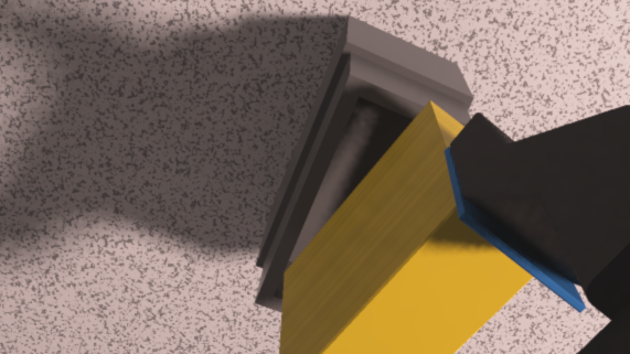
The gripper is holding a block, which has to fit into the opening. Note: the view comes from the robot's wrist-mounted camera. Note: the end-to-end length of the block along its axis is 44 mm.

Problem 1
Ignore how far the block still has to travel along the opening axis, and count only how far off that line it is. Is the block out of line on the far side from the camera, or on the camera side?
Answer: On the camera side, 7 mm.
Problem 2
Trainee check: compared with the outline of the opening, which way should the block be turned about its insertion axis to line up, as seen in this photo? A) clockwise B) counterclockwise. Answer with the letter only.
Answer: B
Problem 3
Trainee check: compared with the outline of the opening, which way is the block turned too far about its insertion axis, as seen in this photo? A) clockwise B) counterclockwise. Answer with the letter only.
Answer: A
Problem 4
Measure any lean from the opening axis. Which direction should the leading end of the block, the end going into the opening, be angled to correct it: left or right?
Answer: right
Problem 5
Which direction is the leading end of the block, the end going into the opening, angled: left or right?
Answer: left
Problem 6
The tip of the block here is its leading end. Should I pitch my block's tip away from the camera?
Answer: Yes.
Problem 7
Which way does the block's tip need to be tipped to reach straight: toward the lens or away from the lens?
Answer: Away from the lens, by 5.0°.
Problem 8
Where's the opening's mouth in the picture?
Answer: (359, 220)
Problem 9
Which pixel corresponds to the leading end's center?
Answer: (388, 214)
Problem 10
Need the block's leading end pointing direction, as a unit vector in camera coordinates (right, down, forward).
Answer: [-0.09, -0.54, 0.83]
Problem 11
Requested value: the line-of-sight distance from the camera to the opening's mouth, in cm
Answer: 18.5 cm
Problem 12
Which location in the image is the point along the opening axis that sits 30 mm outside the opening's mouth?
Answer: (358, 279)
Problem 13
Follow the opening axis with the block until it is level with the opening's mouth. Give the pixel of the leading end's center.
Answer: (386, 195)
